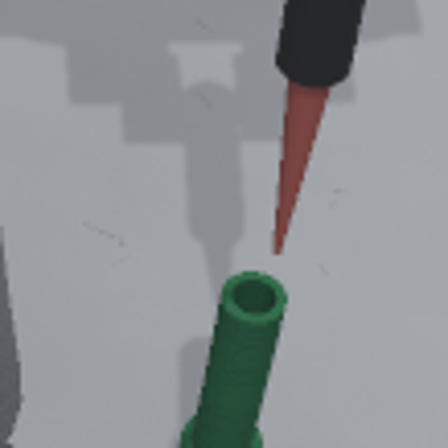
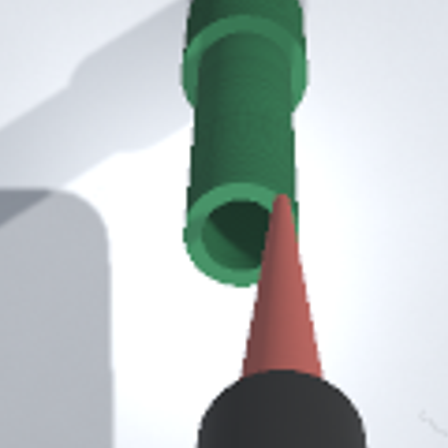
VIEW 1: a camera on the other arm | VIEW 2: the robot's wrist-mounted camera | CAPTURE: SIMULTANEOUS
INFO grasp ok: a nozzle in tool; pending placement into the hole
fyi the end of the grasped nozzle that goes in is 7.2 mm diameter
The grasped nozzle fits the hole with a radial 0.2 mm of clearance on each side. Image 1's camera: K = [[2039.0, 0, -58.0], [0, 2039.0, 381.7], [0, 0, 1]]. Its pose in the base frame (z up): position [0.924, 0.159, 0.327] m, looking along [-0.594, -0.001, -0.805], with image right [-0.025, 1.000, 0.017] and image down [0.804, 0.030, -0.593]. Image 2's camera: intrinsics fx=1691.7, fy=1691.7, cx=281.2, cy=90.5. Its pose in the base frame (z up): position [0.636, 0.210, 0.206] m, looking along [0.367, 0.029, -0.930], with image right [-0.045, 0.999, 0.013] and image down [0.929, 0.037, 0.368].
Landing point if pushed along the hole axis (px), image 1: [272, 269]
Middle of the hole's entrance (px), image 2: [241, 235]
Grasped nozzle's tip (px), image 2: [281, 201]
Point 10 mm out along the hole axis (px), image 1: [262, 258]
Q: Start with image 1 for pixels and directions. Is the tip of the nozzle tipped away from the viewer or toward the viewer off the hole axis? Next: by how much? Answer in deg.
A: Toward, 2°
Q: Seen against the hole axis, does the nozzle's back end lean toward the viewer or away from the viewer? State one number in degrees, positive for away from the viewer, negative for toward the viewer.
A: +2
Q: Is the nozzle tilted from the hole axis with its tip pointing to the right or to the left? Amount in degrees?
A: Right, 1°
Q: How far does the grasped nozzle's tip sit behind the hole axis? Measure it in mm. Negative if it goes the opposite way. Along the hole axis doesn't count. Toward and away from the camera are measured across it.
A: +6.7
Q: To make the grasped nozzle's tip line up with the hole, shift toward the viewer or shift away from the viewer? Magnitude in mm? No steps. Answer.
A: Toward, 6.7 mm
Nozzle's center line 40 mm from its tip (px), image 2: [281, 425]
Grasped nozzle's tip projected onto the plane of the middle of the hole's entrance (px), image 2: [281, 179]
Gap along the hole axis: 4.7 mm
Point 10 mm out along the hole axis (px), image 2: [240, 285]
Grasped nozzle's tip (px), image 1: [276, 252]
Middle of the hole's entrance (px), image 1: [254, 296]
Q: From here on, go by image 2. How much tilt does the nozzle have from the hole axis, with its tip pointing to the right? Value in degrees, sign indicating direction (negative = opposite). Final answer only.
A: +1
